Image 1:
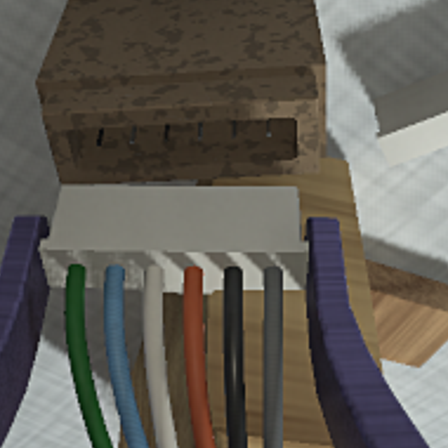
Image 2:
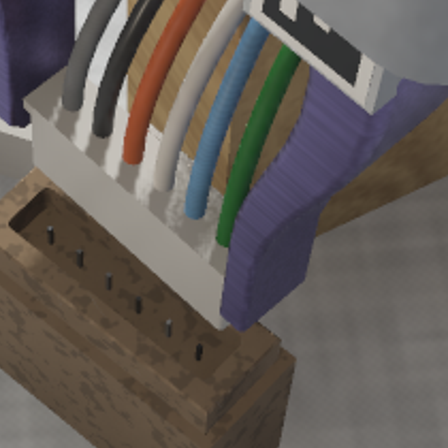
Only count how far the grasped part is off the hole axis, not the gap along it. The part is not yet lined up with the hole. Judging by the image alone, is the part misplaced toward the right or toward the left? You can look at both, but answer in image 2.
Toward the right
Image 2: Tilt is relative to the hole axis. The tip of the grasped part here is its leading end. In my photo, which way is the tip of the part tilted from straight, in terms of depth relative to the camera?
Toward the camera
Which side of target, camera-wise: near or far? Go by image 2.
Far.
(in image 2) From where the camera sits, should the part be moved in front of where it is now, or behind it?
in front
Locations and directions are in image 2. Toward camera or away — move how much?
2.8 mm toward the camera.
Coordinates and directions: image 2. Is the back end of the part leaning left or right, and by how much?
Right, 2°
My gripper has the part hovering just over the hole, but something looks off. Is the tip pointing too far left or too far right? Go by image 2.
Too far left.
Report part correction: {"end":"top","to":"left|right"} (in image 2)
{"end":"top","to":"left"}
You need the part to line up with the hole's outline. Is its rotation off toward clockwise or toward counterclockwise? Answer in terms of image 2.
It's off toward clockwise.
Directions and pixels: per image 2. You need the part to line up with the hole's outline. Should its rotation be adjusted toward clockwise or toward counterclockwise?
It should be adjusted toward counterclockwise.
